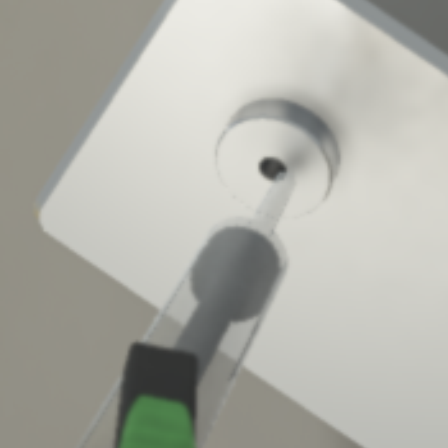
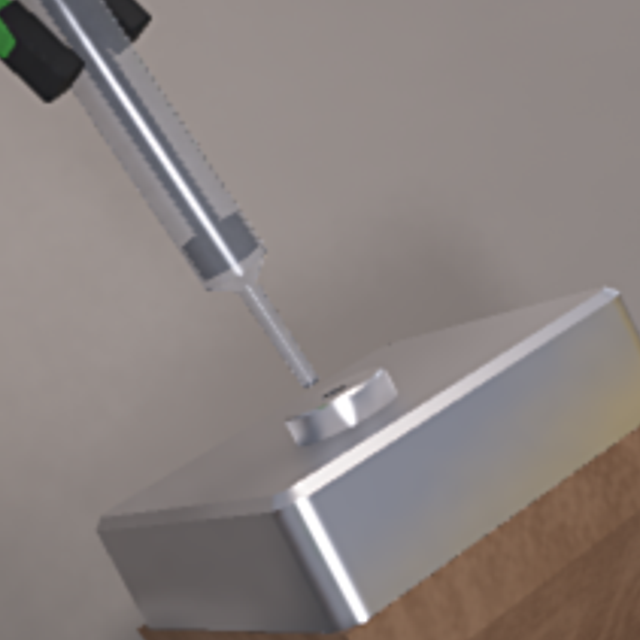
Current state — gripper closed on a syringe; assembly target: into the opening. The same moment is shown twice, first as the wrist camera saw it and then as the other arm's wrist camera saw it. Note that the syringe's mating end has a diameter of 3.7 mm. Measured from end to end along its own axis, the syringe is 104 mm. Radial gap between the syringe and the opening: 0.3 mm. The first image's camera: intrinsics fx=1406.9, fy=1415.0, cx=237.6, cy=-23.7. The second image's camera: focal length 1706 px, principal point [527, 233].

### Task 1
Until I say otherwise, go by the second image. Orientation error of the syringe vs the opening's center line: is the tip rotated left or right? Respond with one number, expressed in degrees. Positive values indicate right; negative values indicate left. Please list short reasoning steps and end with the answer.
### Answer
Tip at [311, 383]
50 mm back along its center line: [136, 119]
If it were straight, that would be at [166, 102]
The difference has a component of 33.8 px left
At about 6.52 px/mm, that's 33.8 / 6.52 = 5.2 mm
Its tail end leans asin(5.2 / 50) = 6° that way, so its tip points right
Final answer: 6
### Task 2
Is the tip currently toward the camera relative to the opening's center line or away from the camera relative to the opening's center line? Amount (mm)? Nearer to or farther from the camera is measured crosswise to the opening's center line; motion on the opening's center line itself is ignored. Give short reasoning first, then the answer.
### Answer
The second image: tip at [311, 383], opening at [333, 391]
The first image: tip at [286, 181], opening at [272, 169]
Let g be the gap along the axis, d the offset away from the second image's camera, and s the offset to the right in the second image
s ≈ -2.5 mm
In the second image it looks 2.9 mm out along the axis: 0.99 g + 0.13 d = 2.9
In the first image it looks 2.5 mm across the axis (right is positive): 0.81 d - 0.58 s = 2.5
Solving: g = 2.8 mm, d = 1.3 mm
Final answer: Away, 1.3 mm
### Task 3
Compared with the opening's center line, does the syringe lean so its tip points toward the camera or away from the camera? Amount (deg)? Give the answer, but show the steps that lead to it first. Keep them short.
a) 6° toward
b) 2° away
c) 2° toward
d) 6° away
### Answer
If it were straight, the syringe would be seen about 83° from end-on
It's seen about 77° from end-on
Its tail end leans 83 - 77 = 6° toward the camera, so its tip points away from the camera
Final answer: d
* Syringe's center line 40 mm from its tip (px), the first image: [204, 331]
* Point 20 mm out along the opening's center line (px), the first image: [231, 253]
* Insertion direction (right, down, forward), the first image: [0.30, -0.45, 0.85]
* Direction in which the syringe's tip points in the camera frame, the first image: [0.27, -0.31, 0.91]
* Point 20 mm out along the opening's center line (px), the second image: [276, 280]
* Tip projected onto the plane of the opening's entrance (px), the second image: [319, 398]
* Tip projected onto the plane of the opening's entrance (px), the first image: [291, 170]
